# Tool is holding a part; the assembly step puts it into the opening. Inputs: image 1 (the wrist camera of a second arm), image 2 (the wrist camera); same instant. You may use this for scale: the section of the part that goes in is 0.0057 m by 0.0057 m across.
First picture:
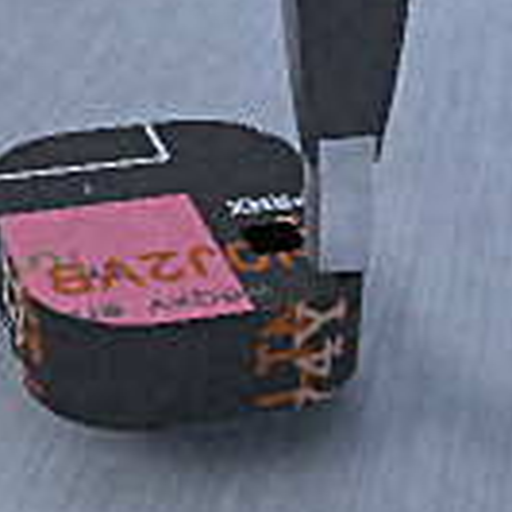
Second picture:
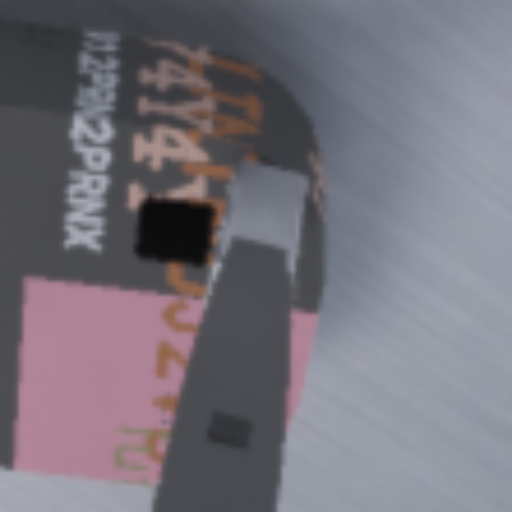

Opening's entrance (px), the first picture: (274, 238)
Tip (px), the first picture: (336, 260)
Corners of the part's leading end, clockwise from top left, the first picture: (301, 251), (356, 246), (373, 269), (316, 275)
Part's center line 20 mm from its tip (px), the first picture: (341, 66)
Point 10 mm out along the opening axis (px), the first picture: (277, 149)
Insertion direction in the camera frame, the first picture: [-0.01, 0.87, 0.49]
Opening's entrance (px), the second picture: (174, 231)
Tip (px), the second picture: (265, 197)
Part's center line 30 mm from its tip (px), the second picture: (220, 446)
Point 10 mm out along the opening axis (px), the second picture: (170, 308)
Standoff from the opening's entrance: 0.4 mm
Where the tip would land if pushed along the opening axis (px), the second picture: (265, 194)
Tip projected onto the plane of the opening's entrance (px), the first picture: (336, 264)
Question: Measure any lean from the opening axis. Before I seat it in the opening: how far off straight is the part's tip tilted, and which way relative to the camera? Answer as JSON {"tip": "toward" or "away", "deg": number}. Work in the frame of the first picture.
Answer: {"tip": "toward", "deg": 5}
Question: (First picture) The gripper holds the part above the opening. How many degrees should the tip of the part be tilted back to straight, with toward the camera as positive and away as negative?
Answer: -5°
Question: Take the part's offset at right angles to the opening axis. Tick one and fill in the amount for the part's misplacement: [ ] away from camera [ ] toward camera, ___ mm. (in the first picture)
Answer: Toward camera, 4.5 mm
